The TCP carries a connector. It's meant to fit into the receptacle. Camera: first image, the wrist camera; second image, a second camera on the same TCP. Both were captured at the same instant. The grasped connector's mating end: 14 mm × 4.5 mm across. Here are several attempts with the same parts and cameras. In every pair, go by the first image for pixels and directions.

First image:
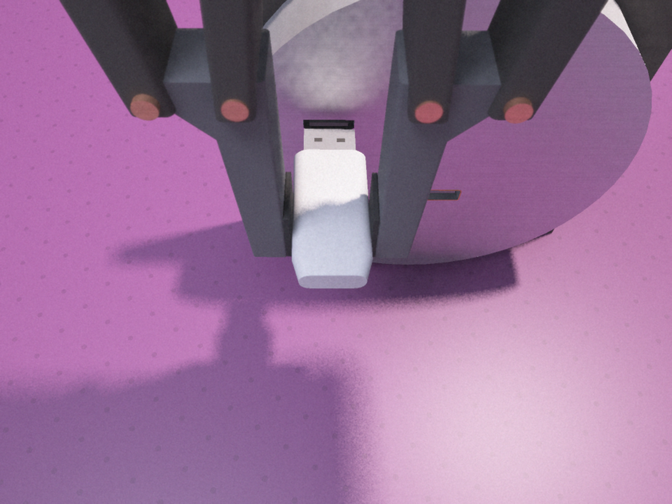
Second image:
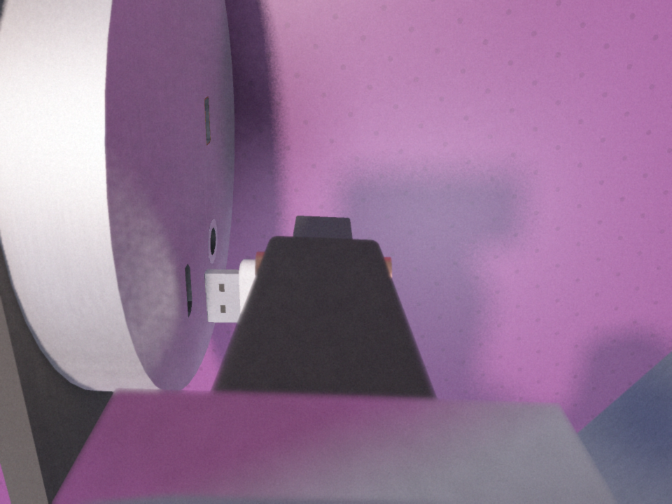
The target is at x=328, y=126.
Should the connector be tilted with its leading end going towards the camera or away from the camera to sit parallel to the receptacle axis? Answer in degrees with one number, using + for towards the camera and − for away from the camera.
0

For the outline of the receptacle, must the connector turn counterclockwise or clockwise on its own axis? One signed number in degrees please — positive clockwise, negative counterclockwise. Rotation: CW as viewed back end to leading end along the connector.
-2

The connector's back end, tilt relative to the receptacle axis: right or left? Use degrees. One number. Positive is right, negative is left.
2

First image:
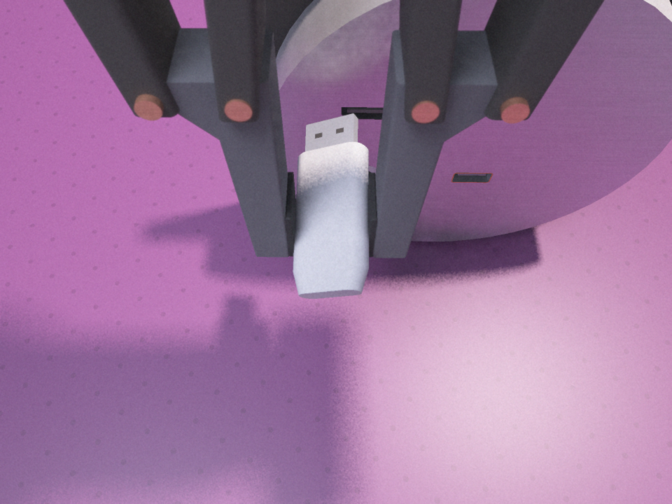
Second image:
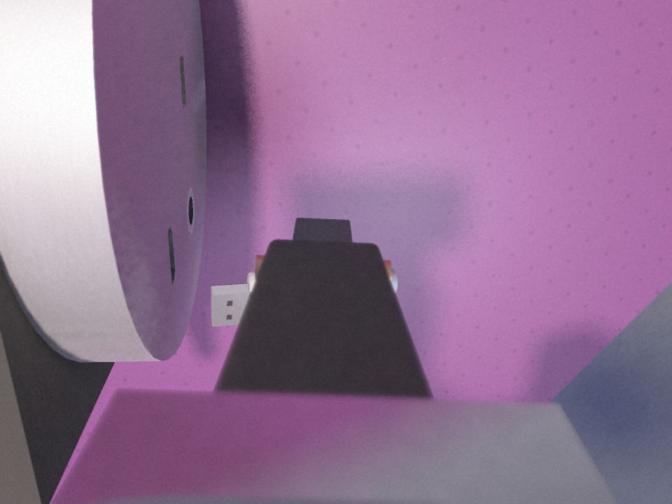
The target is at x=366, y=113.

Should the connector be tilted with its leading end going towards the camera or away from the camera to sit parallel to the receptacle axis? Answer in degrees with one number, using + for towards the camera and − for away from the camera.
-9

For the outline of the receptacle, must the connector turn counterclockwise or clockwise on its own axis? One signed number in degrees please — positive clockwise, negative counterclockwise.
26

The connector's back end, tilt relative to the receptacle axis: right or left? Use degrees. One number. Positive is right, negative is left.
-1

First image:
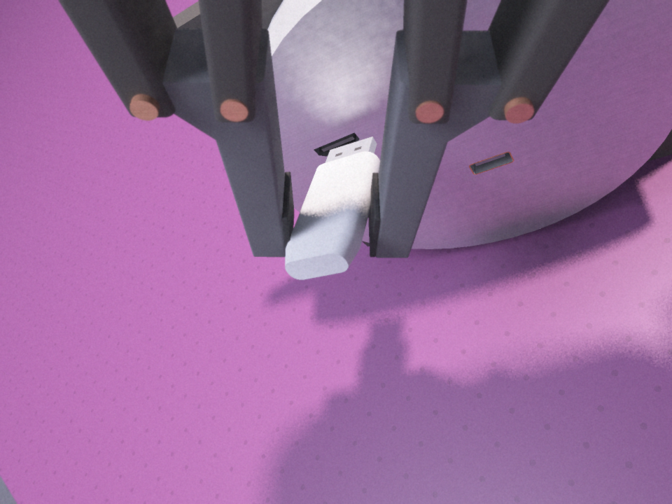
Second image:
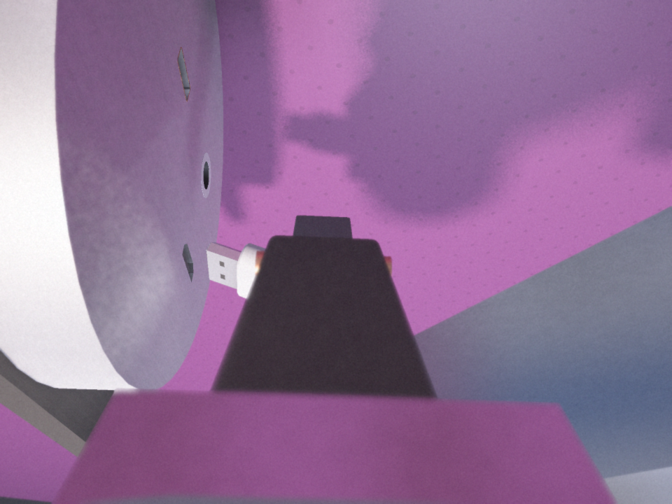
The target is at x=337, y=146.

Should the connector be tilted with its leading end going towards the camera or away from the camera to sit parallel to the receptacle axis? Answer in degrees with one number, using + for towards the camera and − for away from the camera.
12

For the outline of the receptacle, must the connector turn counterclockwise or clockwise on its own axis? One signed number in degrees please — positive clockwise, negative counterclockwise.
-2

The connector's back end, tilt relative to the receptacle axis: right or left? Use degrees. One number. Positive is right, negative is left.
-12

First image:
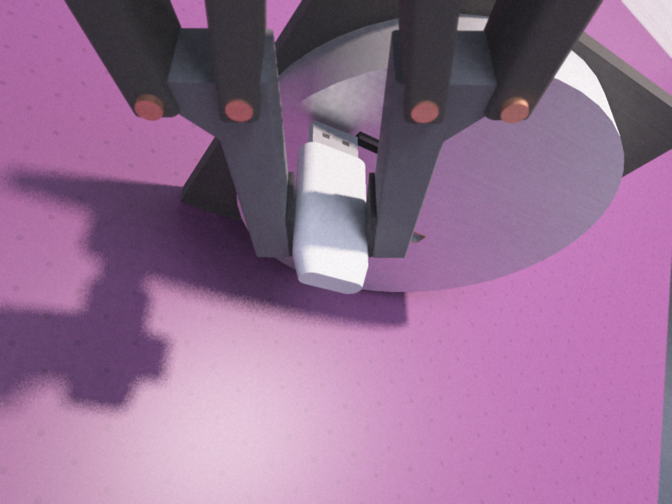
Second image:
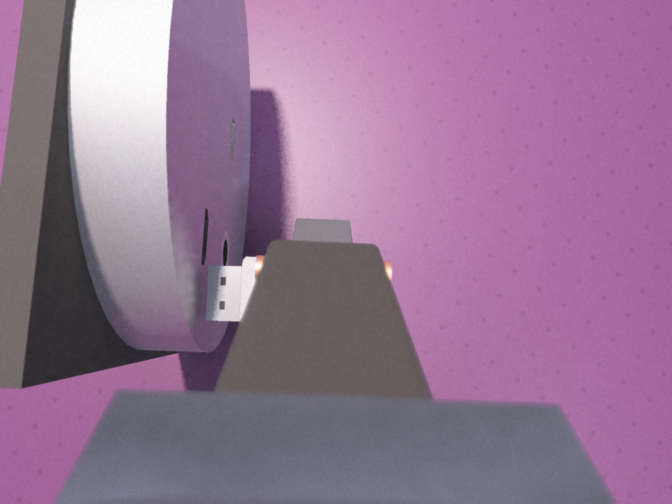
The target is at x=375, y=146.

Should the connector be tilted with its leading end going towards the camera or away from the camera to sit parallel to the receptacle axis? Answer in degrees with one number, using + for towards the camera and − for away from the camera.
-1

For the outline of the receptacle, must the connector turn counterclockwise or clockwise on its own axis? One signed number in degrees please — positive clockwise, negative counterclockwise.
3

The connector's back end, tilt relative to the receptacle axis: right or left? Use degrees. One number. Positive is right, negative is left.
0

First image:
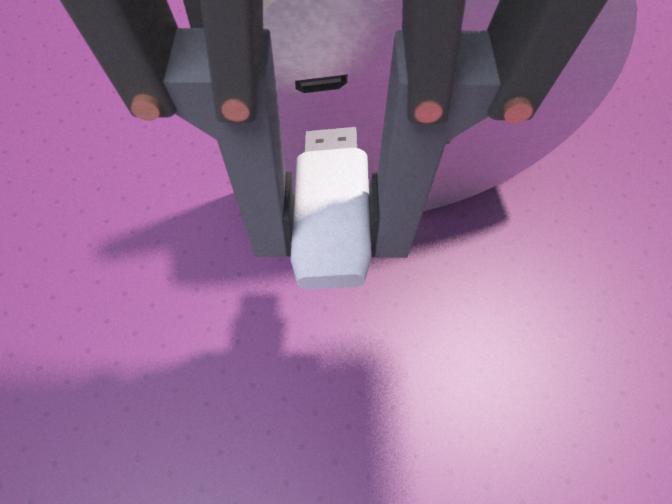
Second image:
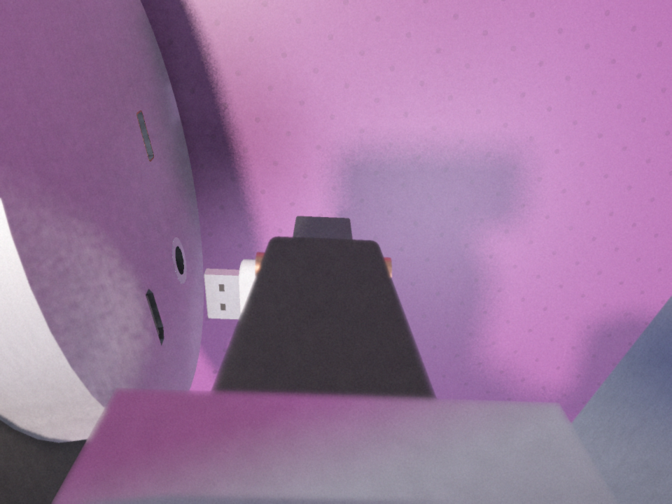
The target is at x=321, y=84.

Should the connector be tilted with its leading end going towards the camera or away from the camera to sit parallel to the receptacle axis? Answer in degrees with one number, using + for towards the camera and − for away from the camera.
6

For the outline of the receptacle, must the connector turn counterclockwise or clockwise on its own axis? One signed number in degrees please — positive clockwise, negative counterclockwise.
8

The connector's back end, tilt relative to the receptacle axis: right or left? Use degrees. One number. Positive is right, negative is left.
-9

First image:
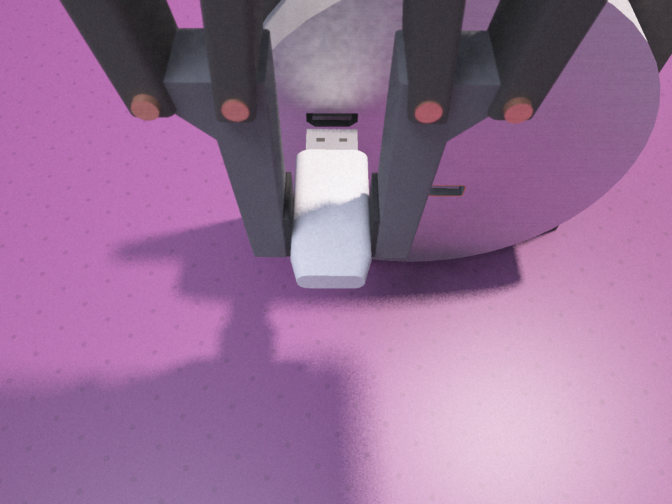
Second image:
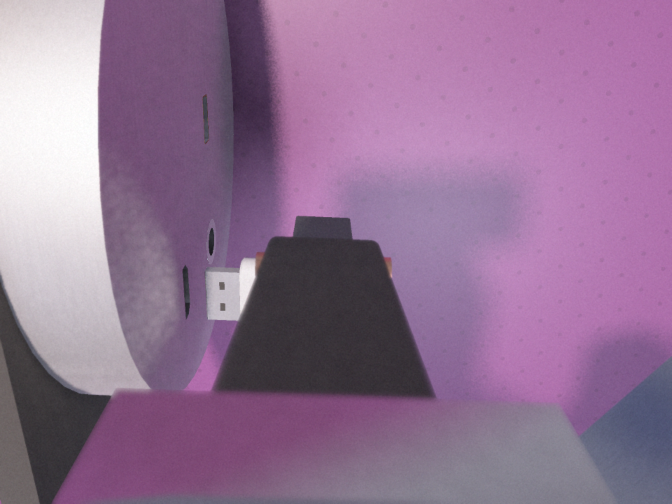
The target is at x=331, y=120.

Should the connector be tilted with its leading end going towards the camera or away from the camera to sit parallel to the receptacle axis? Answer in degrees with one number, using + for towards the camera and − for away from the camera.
0

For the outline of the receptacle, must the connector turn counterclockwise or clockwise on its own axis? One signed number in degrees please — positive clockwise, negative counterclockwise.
0

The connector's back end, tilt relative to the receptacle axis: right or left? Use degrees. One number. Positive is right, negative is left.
0
